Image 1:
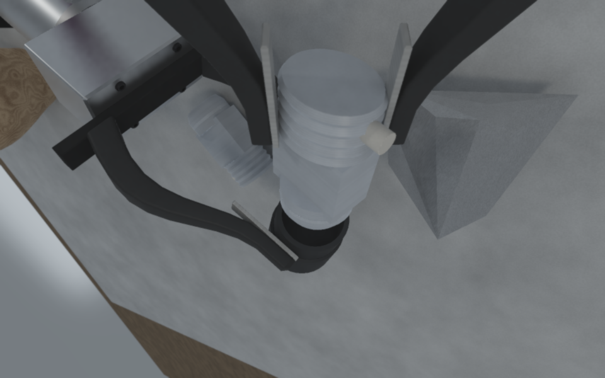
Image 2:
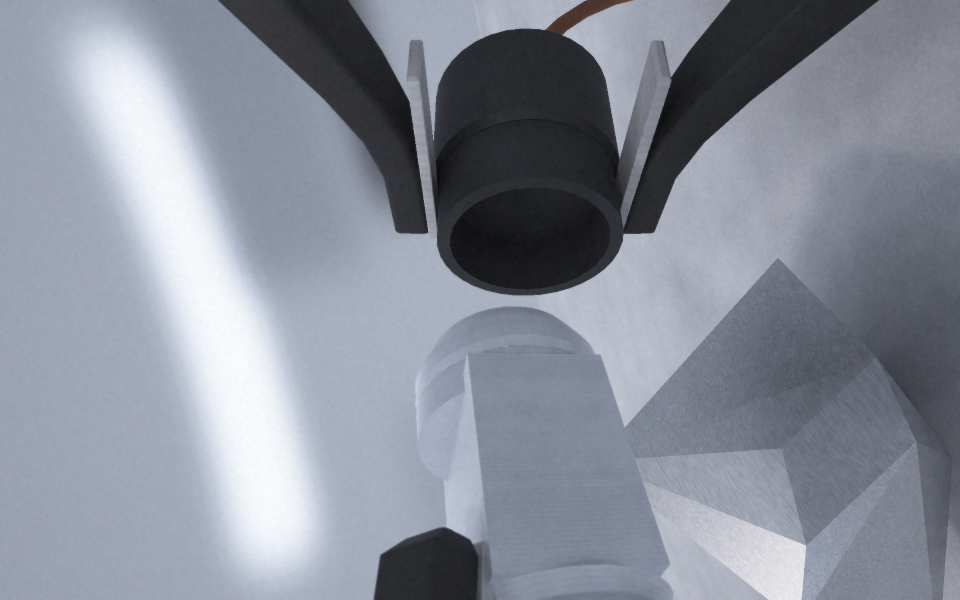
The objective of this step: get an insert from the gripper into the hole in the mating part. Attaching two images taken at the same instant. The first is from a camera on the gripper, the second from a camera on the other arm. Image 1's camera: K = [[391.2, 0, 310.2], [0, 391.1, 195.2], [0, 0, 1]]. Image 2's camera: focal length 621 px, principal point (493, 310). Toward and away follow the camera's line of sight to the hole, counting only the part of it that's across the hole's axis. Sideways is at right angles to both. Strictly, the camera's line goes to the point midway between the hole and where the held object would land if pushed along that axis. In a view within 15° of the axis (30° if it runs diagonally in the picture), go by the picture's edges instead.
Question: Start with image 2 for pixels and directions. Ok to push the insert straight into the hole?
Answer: Not yet. Swing the insert's back end 6.6° to the left and 12.2° away from the viewer, pivoting on its tip. Shift the insert 5.5 mm to the right. Then push it straight in.
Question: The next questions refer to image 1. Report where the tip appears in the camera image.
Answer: (316, 204)
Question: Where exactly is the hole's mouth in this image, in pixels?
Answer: (313, 215)
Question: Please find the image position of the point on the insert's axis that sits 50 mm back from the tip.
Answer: (329, 110)
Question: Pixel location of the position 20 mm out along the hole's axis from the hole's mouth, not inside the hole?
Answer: (322, 199)
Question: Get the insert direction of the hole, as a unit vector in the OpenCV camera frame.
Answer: [-0.18, 0.40, 0.90]
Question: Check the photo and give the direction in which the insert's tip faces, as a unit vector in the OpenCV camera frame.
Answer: [-0.07, 0.59, 0.81]
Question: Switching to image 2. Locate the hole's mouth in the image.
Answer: (529, 243)
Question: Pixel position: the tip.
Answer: (503, 358)
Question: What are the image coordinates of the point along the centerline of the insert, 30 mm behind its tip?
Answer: (532, 528)
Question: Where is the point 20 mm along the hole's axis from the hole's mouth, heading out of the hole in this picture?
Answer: (535, 335)
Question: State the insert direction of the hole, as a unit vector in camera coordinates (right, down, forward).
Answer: [-0.02, -0.84, 0.54]
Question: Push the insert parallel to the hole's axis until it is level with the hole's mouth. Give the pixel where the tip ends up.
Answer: (500, 244)
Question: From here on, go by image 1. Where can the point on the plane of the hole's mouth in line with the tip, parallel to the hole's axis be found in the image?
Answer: (306, 223)
